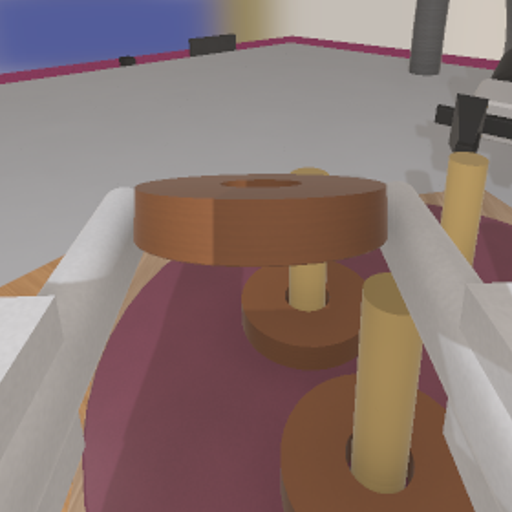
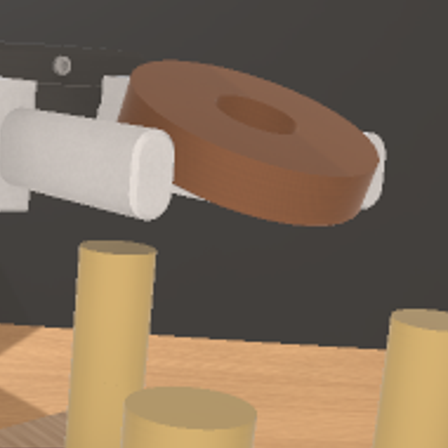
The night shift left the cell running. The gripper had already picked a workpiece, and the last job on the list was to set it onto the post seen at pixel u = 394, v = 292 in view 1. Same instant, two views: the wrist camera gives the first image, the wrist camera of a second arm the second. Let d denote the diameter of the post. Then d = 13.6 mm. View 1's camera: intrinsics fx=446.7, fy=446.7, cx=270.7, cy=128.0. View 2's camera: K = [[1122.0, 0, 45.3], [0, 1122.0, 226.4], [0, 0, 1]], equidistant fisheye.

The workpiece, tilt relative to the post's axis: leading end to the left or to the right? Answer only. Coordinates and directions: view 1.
right
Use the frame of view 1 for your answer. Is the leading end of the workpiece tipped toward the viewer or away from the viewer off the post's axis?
toward
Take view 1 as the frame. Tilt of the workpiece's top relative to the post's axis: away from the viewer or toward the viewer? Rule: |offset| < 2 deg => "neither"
away
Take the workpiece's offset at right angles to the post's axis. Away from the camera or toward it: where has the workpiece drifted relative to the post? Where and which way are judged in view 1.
Toward it
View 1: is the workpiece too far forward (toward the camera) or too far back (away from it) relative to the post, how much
too far forward, 5 mm
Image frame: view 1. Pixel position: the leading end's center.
(261,232)
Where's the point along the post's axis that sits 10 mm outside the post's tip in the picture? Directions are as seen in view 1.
(398,252)
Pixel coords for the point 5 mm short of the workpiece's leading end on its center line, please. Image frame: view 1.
(261,207)
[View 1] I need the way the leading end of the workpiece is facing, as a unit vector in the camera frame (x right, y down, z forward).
[0.01, 1.00, -0.03]
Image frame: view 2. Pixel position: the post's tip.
(118,247)
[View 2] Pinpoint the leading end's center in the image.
(240,161)
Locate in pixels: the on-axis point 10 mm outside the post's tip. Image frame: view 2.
(122,191)
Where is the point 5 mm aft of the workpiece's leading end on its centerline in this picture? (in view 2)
(248,137)
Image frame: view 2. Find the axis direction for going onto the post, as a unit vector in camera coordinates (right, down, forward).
[-0.07, 0.98, 0.17]
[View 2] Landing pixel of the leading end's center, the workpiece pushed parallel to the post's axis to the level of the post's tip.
(232,239)
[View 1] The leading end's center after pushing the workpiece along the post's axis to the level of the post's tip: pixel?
(262,295)
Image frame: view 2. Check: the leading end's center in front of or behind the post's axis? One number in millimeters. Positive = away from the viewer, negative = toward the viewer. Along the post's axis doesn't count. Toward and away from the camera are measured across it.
19
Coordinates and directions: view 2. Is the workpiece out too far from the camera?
Yes
